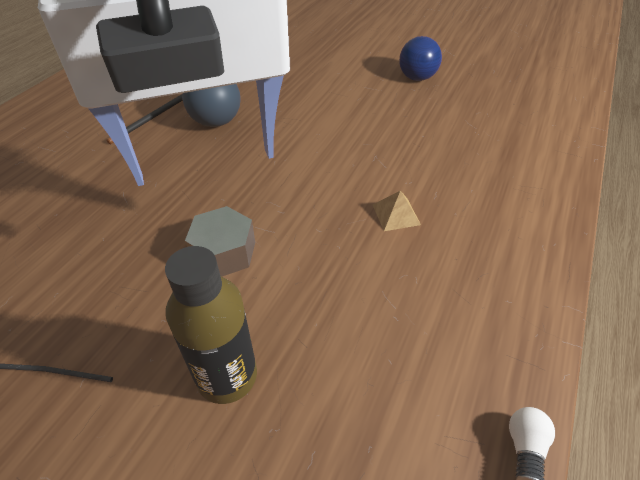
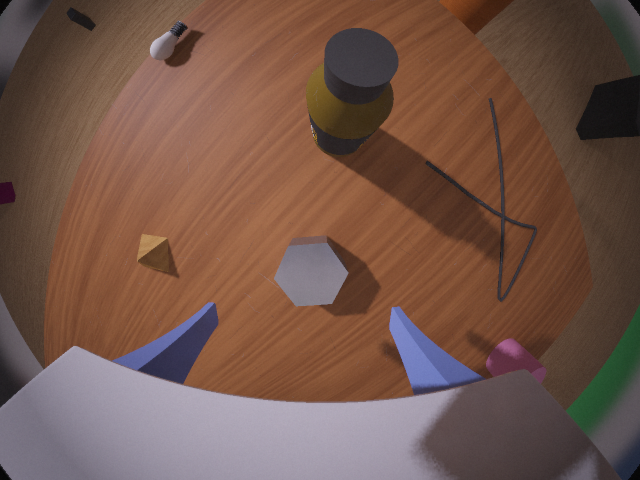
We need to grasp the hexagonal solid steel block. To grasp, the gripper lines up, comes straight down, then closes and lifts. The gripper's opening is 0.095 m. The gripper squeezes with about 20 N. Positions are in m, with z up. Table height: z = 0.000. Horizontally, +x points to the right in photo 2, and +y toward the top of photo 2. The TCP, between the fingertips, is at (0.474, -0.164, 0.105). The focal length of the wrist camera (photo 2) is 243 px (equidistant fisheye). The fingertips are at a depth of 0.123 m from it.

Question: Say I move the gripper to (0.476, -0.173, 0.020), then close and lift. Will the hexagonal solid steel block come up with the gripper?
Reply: Yes.

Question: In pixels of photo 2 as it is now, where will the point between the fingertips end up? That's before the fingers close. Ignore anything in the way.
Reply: (311, 277)

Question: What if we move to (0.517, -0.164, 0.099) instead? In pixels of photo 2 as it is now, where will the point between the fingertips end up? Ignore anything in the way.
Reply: (379, 311)

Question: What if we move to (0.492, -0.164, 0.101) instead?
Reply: (334, 314)
